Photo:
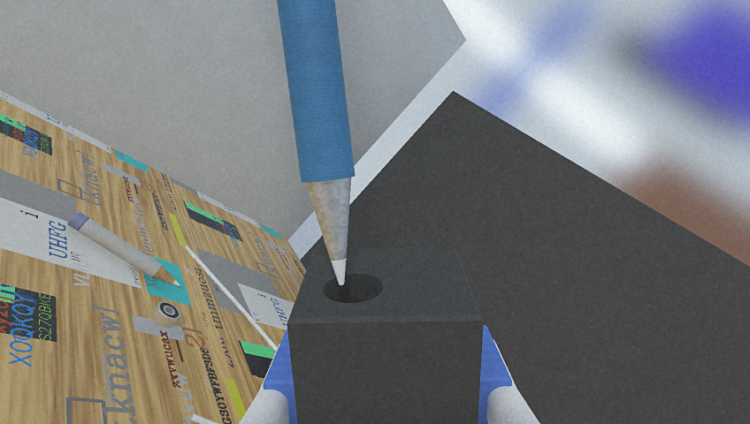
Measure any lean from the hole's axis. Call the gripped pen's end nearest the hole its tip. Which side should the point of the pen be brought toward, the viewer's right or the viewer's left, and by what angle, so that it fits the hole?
The viewer's left, 4°
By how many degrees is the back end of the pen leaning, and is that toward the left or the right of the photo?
4°, toward the left.
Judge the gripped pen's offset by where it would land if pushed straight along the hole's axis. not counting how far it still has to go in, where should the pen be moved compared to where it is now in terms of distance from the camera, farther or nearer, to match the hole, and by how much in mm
farther, 3.2 mm
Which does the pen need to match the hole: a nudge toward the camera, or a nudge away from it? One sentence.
It needs a nudge away from the camera.
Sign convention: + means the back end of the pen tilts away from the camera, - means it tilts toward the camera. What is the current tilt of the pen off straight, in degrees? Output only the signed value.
+11
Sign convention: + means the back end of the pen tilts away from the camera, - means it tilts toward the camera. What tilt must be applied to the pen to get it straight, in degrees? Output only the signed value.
-11
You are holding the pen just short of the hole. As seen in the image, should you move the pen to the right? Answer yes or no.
Yes
